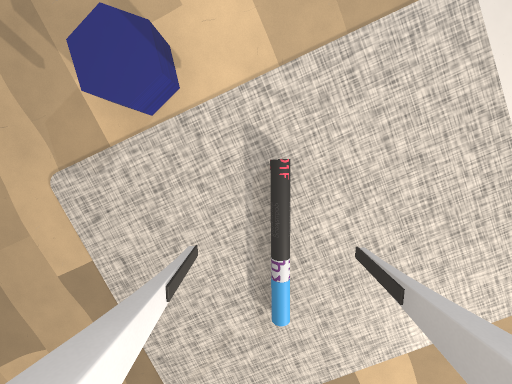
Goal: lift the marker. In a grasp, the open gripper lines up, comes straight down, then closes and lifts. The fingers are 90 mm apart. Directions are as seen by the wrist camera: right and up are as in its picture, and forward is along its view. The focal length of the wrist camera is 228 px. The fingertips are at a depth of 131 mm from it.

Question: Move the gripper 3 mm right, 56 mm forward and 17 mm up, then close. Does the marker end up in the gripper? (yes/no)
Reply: yes

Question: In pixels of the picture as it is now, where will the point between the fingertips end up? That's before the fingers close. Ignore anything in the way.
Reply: [273, 212]

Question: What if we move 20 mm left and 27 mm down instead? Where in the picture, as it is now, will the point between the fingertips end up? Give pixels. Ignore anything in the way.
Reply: [241, 298]

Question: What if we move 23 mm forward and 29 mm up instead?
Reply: [273, 198]

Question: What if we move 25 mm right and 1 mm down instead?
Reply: [318, 252]

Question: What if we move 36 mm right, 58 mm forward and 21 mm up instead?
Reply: [313, 208]
